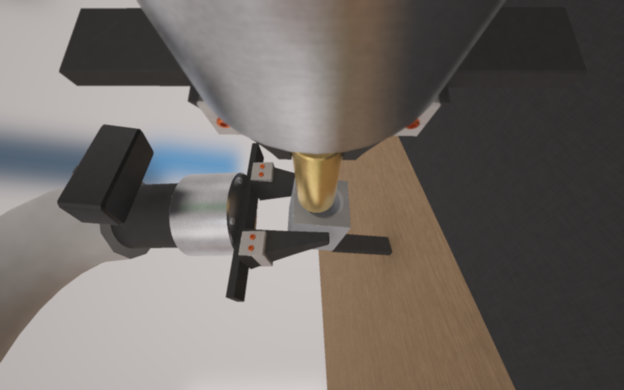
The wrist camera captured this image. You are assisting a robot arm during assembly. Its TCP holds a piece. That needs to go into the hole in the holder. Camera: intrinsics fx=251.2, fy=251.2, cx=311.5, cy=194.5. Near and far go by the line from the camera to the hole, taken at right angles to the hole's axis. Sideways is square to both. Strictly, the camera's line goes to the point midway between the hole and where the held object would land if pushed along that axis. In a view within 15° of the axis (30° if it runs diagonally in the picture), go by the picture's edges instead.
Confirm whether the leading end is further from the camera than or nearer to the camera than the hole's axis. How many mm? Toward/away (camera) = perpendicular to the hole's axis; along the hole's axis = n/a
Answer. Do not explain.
4.4 mm nearer
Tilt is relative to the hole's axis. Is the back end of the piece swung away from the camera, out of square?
No
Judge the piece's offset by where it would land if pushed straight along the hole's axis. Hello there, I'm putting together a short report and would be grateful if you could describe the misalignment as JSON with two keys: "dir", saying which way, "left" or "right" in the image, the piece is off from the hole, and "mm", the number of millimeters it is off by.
{"dir": "left", "mm": 5.8}
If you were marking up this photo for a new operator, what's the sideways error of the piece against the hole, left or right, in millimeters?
Left, 5.8 mm
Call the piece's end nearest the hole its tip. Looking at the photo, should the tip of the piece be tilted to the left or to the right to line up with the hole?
To the left.
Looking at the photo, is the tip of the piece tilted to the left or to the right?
To the right.
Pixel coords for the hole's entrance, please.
(323, 199)
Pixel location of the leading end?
(316, 195)
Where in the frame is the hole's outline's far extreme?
(329, 186)
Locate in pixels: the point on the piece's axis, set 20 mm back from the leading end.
(316, 181)
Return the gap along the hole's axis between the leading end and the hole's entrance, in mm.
9.2
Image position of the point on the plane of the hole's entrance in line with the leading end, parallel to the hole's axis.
(314, 201)
